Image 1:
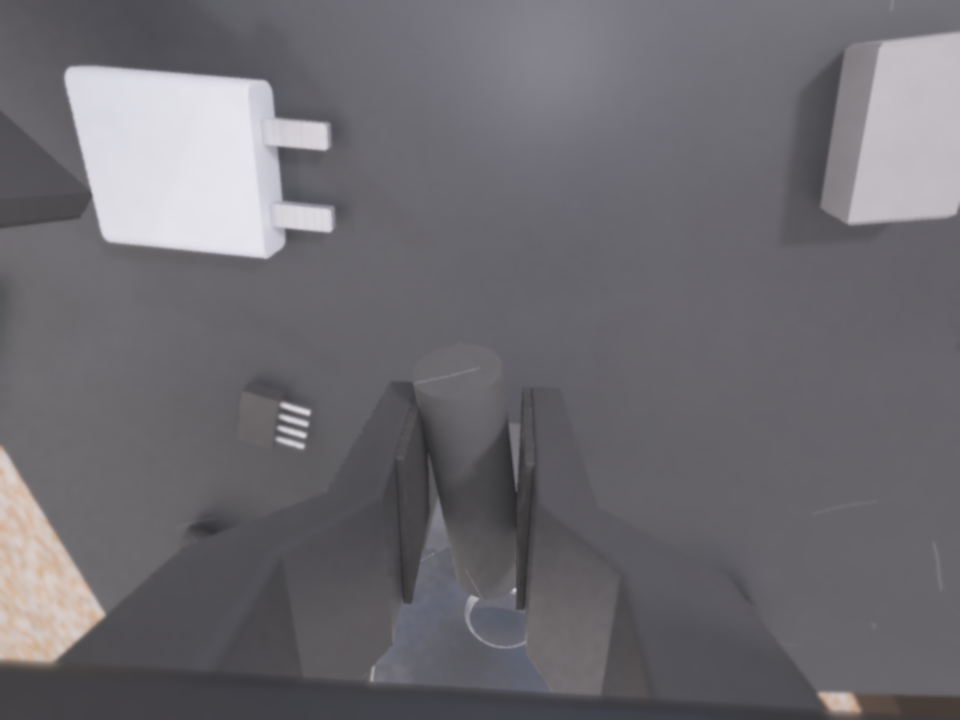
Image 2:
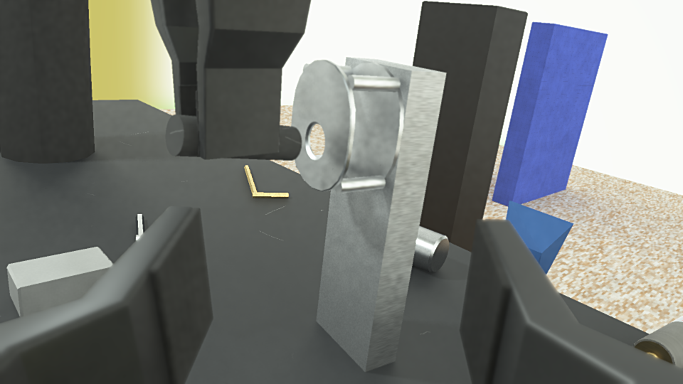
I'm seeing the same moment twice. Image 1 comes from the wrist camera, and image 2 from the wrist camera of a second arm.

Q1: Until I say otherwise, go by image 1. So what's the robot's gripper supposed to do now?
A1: Swing the grasped pin's tail end 8° to the right and 7° further from the camera, pivoting on its leading end. Shift the grasped pin 2.9 mm to the right. Then push it straight in.
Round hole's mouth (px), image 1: (503, 613)
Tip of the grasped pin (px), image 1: (490, 567)
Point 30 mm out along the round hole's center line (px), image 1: (514, 483)
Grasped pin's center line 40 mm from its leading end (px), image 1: (459, 382)
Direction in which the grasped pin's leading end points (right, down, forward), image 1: [0.11, 0.82, 0.56]
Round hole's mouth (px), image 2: (314, 140)
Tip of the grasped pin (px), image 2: (291, 143)
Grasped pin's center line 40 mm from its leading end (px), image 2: (181, 135)
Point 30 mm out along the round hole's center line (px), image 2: (236, 143)
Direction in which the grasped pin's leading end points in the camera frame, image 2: [0.73, -0.01, 0.69]
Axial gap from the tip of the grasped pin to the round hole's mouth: 11.2 mm
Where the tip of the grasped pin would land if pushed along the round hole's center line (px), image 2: (318, 142)
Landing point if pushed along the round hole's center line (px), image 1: (487, 611)
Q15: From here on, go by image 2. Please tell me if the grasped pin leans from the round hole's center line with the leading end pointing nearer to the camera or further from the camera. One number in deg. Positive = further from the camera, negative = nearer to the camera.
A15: 10
